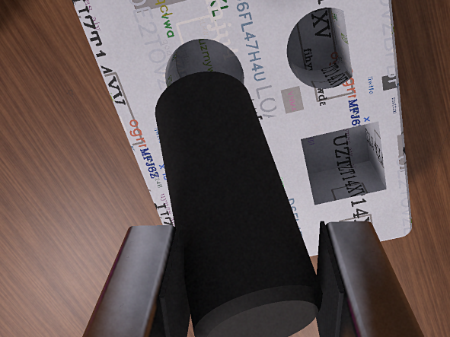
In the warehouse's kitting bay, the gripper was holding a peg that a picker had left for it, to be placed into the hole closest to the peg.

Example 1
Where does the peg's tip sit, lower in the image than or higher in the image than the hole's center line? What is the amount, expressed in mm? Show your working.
Tip at (202, 106), hole at (204, 79)
Gap along the axis ≈ 42.6 mm
Pushed straight in, it lands at (212, 70)
Its miss has a component of 9.1 px toward the top of the picture
Scale that way ≈ 2.76 px/mm
Offset = 9.1 / 2.76 = 3.3 mm
=> Higher, 3.3 mm
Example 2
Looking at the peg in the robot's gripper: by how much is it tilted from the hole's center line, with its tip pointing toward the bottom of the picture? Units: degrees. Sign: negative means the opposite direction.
-25
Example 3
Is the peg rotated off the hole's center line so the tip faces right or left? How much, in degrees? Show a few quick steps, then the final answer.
Tip at (202, 106)
50 mm back along its center line: (245, 261)
If it were straight, that would be at (179, 190)
The difference has a component of 58.1 px right
At about 5.08 px/mm, that's 58.1 / 5.08 = 11.4 mm
Its tail end leans asin(11.4 / 50) = 13° that way, so its tip points left
=> Left, 13°
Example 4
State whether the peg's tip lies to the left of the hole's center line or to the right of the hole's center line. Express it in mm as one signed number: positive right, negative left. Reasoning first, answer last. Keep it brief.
Tip at (202, 106), hole at (204, 79)
Gap along the axis ≈ 42.6 mm
Pushed straight in, it lands at (212, 70)
Its miss has a component of 8.5 px right
Scale that way ≈ 2.76 px/mm
Offset = 8.5 / 2.76 = 3.1 mm
=> +3.1
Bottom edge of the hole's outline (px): (207, 117)
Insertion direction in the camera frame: [-0.04, -0.47, 0.88]
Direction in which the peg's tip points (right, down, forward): [-0.26, -0.77, 0.58]
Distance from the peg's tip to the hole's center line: 4.5 mm
